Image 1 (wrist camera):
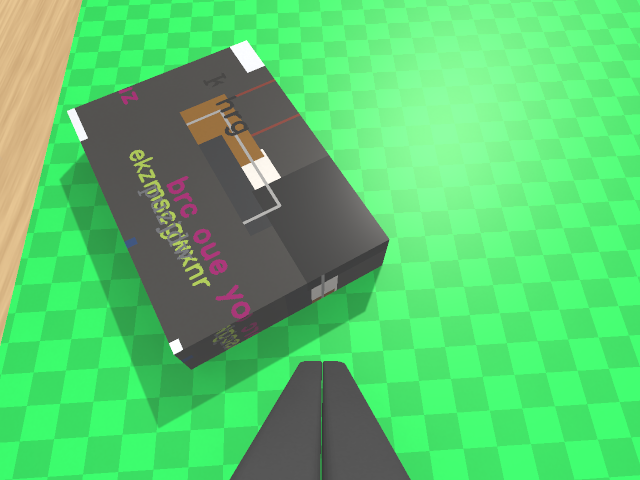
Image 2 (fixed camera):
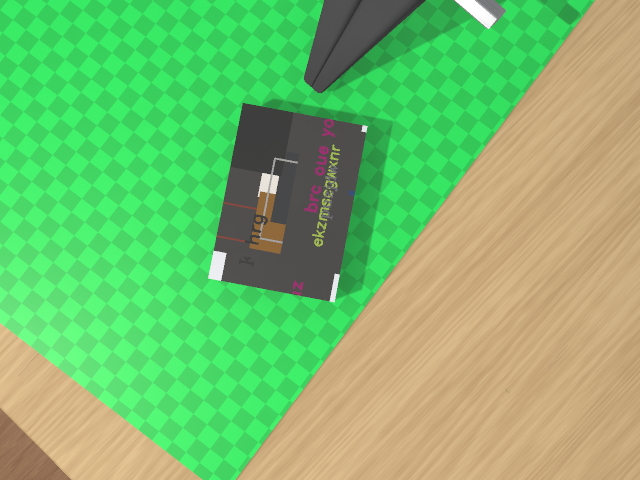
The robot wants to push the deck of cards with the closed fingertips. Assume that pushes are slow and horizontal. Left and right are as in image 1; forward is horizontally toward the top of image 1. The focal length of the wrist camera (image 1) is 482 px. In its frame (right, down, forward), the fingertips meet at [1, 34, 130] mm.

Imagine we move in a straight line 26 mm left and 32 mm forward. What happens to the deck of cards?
It slides, and turns clockwise by about 10° (seen from above).

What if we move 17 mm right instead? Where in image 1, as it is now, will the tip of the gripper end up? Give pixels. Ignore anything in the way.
[386, 366]

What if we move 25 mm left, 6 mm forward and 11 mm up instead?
[225, 334]
